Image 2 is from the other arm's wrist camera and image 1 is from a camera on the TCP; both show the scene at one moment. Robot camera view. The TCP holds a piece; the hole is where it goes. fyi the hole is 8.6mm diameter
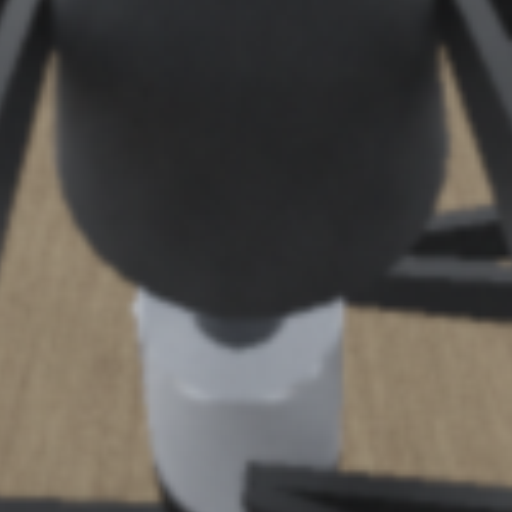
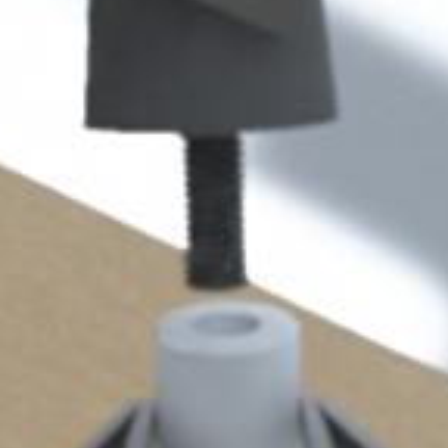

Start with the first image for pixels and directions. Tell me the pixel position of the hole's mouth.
(239, 299)
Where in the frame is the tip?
(259, 272)
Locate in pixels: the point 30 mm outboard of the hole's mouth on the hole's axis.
(227, 58)
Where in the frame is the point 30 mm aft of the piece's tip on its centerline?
(244, 25)
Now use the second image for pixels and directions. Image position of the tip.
(217, 283)
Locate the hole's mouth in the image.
(226, 323)
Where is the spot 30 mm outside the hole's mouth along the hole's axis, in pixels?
(220, 70)
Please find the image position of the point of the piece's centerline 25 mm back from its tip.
(207, 65)
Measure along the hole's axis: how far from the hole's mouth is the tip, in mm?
6 mm
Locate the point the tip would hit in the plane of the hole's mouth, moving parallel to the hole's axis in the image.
(218, 329)
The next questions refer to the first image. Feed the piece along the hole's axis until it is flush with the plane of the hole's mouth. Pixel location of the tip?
(260, 312)
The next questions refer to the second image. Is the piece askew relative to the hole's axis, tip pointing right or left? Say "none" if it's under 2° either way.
none
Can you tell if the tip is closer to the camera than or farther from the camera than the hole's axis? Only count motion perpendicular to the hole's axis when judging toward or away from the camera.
closer
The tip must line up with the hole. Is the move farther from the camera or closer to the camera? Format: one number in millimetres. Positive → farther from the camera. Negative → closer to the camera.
2
